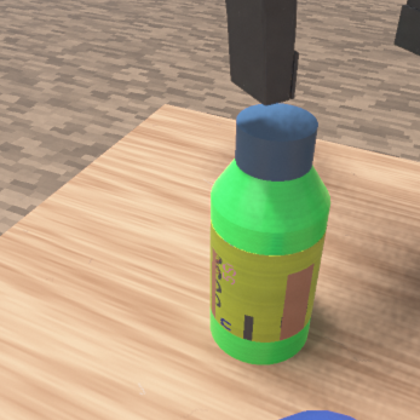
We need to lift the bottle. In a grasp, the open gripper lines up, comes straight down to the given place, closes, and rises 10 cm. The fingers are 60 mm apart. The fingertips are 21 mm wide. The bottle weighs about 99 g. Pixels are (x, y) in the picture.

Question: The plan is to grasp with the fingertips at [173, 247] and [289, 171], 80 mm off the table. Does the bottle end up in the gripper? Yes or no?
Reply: No
